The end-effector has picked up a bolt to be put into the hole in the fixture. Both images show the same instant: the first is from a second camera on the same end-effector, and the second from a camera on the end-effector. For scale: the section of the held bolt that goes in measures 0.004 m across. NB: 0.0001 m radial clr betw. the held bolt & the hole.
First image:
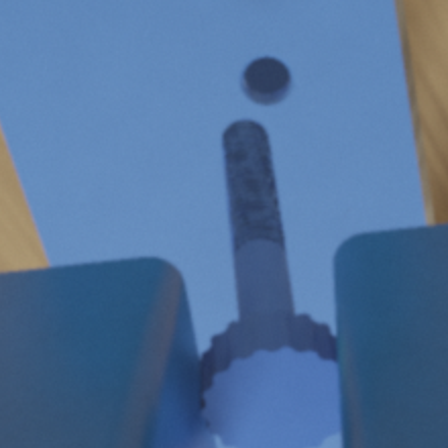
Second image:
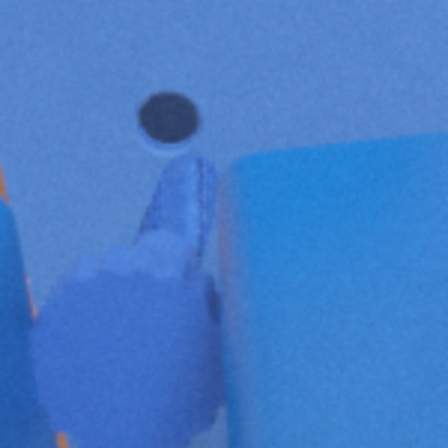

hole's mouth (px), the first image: (267, 80)
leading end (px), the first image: (245, 138)
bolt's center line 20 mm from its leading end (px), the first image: (264, 293)
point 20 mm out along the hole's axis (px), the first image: (273, 188)
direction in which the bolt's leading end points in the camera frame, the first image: [-0.13, -0.64, 0.76]
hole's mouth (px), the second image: (167, 124)
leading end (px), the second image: (191, 182)
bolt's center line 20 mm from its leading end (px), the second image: (155, 286)
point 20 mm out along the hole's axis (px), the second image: (150, 240)
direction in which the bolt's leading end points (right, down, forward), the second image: [0.06, -0.31, 0.95]
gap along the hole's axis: 11 mm
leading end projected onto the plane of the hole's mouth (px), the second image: (197, 122)
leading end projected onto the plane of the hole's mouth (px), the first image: (244, 82)
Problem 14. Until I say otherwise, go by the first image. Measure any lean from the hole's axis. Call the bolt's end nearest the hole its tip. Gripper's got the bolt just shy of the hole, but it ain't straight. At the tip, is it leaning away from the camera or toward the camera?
Toward
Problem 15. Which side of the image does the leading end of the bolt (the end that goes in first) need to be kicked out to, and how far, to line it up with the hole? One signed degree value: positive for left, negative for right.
-3°
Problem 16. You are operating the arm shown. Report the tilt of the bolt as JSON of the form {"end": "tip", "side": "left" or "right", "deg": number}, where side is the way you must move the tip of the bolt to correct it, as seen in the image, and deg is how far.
{"end": "tip", "side": "right", "deg": 3}
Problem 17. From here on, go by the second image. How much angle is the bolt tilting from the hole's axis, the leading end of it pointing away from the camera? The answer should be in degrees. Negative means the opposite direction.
6
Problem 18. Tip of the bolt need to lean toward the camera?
Yes
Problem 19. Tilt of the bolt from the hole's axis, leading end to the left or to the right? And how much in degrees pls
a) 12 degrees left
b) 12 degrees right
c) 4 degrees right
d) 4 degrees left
c
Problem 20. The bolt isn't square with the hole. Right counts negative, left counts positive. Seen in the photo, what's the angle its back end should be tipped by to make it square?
-4°
